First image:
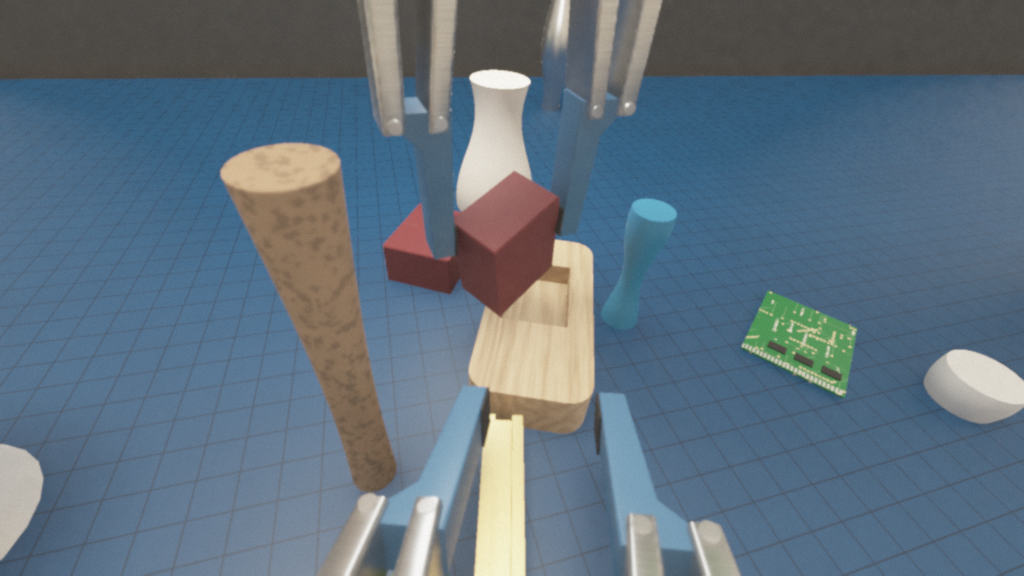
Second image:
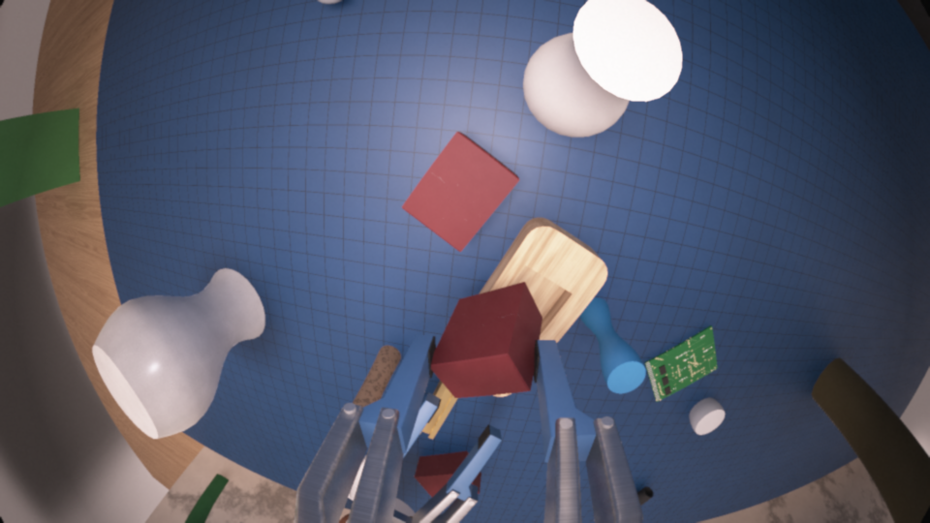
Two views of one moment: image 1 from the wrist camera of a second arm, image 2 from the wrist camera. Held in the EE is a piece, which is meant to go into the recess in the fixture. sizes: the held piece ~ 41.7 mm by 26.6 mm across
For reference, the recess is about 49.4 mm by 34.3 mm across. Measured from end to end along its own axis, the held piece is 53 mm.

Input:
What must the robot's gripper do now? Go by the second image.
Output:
Swing the piece's back end 12° right and 12° toward the camera, pivoting on its leading end. Roll it 34° counterclockwise, as seen from its back end. Shift the piece 15 mm right and 8 mm away from the camera. Then push it straight in.
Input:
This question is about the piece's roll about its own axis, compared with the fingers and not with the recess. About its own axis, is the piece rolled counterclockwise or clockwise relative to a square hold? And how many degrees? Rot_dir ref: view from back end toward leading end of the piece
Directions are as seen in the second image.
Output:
Counterclockwise, 27°
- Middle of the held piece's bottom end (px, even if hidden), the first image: [508, 277]
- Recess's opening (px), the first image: [538, 290]
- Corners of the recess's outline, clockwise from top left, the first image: [513, 259], [570, 267], [567, 327], [500, 317]
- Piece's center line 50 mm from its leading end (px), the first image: [505, 212]
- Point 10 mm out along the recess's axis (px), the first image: [540, 276]
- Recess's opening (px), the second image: [526, 311]
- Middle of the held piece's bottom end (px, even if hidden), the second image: [500, 307]
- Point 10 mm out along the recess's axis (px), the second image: [527, 320]
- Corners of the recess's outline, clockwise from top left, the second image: [525, 265], [572, 293], [526, 352], [481, 328]
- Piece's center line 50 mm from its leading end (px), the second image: [479, 375]
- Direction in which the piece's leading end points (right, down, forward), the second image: [0.28, -0.53, 0.80]
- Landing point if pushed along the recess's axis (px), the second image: [500, 301]
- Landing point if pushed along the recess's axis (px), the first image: [507, 289]
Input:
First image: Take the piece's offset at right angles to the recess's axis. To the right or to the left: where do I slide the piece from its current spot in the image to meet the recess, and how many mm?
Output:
To the right, 17 mm
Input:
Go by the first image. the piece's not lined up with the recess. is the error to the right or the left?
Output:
to the left
